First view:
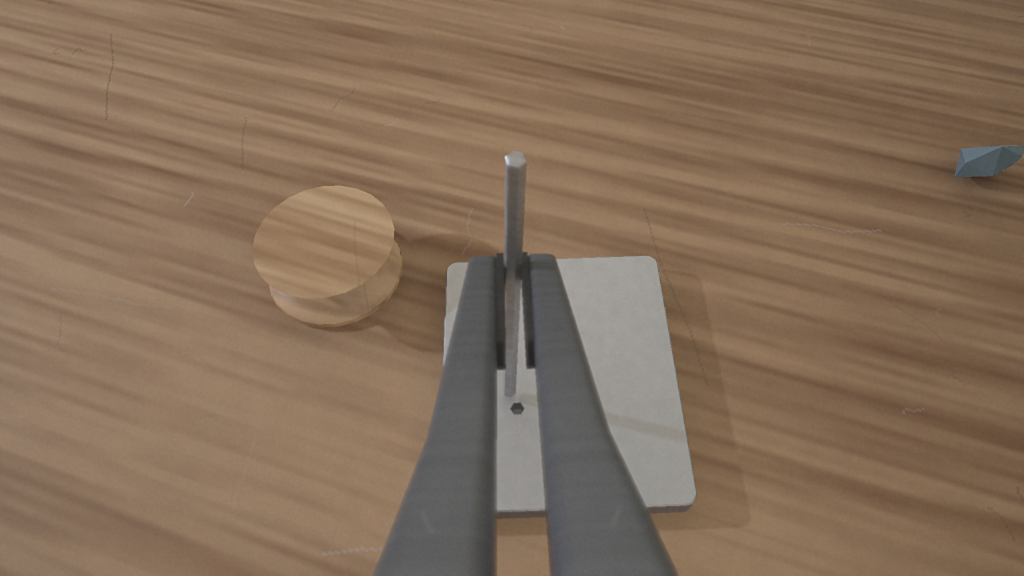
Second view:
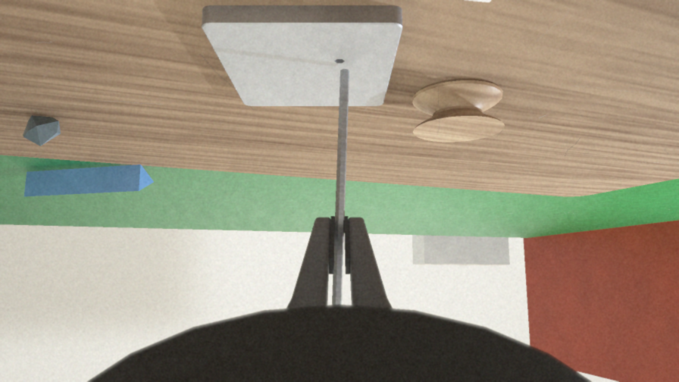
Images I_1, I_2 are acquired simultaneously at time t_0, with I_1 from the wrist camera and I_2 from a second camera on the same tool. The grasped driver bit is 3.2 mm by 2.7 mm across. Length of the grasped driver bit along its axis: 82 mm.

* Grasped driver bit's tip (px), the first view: (509, 391)
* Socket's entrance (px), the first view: (517, 408)
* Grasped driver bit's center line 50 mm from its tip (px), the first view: (512, 279)
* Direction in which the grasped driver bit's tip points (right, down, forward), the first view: [-0.02, 0.53, 0.85]
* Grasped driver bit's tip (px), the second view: (344, 70)
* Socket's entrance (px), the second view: (339, 61)
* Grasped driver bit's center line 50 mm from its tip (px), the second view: (339, 220)
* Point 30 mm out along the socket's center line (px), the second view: (339, 150)
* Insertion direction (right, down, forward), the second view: [0.00, -0.99, 0.17]
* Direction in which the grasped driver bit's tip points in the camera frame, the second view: [0.03, -0.98, 0.20]
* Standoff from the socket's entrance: 2 mm
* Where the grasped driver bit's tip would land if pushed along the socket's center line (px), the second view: (344, 65)
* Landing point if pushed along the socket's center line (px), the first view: (509, 394)
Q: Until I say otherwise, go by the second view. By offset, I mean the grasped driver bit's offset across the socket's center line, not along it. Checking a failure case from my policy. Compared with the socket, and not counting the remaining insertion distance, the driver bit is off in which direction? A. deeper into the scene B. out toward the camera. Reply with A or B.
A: A
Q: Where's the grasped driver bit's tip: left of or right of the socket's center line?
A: Right
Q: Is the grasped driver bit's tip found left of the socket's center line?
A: No
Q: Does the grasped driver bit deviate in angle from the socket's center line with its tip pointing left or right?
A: Right
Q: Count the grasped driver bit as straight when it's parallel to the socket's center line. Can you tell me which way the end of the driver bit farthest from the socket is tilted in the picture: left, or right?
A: Left
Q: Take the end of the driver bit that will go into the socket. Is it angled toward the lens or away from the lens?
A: Away from the lens
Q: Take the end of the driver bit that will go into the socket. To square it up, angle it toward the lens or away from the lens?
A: Toward the lens
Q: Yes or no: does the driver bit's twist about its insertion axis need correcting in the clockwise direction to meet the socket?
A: No
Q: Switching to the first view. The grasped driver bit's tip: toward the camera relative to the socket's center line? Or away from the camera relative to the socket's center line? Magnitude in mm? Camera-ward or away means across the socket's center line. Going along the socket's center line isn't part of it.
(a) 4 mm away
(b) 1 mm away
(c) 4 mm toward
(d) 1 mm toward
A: a
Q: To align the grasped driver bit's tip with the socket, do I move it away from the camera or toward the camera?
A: Toward
